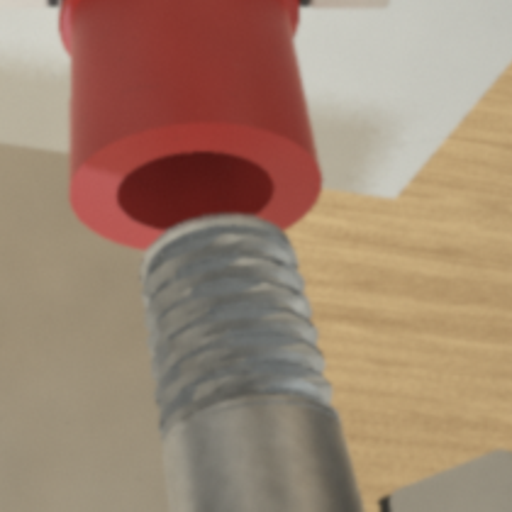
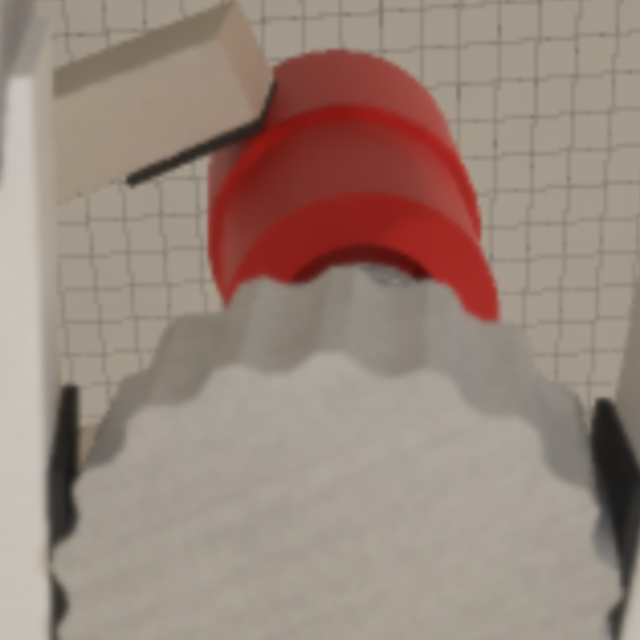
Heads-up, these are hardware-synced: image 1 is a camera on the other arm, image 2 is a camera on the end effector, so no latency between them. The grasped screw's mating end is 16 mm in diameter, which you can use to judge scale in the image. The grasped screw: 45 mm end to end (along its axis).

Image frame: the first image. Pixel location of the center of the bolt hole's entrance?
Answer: (194, 194)
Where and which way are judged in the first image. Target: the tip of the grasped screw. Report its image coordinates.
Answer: (215, 257)
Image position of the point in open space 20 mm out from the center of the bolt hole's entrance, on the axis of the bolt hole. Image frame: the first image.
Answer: (214, 394)
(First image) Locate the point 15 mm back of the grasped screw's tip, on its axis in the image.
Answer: (245, 408)
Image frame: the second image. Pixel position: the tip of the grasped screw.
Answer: (363, 340)
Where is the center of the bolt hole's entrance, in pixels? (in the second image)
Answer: (360, 326)
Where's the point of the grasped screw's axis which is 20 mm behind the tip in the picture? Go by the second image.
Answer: (350, 441)
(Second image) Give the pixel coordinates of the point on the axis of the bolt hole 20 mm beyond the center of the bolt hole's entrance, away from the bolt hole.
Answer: (378, 422)
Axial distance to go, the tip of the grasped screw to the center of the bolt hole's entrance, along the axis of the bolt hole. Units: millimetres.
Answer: 6.8 mm
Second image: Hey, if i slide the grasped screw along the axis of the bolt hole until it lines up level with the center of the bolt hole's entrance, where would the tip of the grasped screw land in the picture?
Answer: (357, 311)
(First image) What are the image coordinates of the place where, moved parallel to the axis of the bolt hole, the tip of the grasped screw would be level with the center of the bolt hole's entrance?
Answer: (209, 196)
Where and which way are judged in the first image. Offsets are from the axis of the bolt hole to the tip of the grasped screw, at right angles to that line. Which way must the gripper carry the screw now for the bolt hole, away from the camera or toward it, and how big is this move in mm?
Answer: Toward the camera, 0.6 mm.
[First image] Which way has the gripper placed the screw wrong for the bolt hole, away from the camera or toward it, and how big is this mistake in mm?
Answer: Away from the camera, 0.6 mm.
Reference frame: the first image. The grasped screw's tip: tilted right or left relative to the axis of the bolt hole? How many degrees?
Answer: left, 4.5 degrees
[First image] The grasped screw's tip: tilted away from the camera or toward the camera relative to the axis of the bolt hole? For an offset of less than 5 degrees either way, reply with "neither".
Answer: away
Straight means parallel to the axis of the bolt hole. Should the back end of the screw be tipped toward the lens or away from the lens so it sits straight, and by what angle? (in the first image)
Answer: Away from the lens, 6.2°
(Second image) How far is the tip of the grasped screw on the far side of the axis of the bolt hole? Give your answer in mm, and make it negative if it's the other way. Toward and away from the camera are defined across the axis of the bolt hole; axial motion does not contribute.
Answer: -1.6
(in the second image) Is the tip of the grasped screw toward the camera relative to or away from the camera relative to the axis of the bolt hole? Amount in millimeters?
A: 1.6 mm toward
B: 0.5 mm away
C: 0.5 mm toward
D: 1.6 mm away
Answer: A
